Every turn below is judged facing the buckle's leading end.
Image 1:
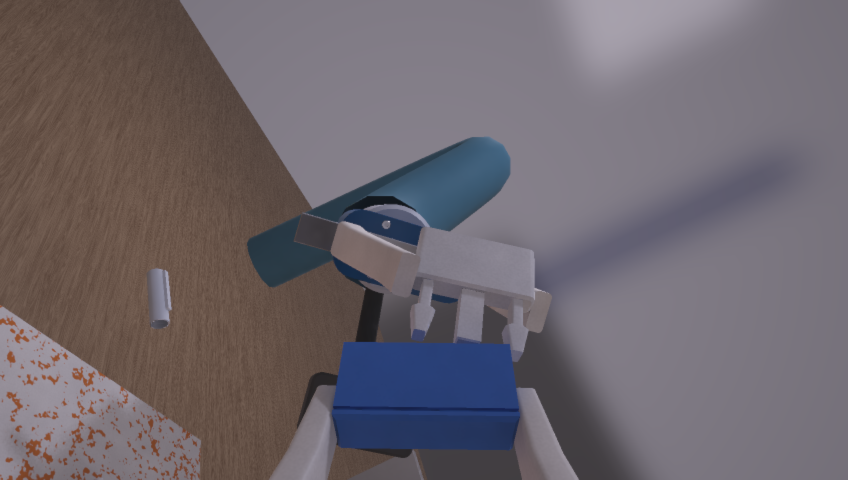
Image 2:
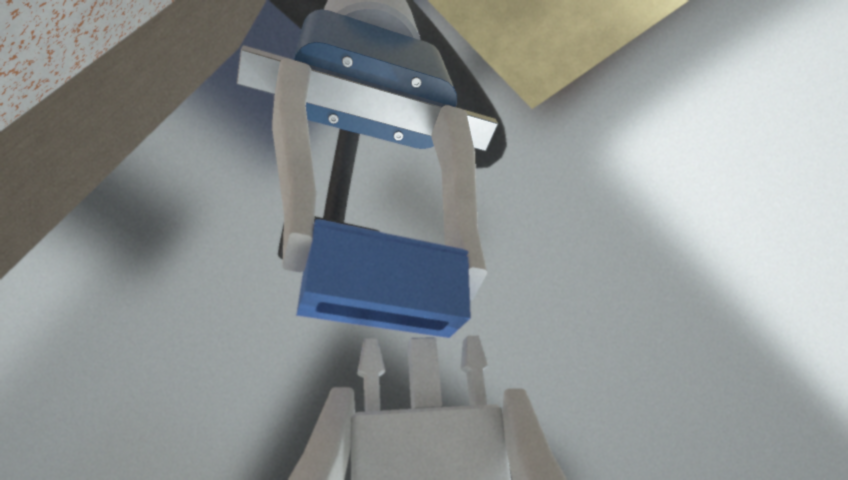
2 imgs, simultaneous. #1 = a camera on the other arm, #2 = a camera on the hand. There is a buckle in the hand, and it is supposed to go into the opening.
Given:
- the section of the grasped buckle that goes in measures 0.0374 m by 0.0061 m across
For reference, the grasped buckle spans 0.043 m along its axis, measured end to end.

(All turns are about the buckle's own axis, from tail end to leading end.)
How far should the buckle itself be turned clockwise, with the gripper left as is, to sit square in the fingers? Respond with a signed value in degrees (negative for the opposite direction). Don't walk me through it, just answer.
11

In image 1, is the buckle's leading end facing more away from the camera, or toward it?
toward

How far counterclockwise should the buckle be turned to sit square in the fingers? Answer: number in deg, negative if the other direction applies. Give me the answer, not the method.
-11
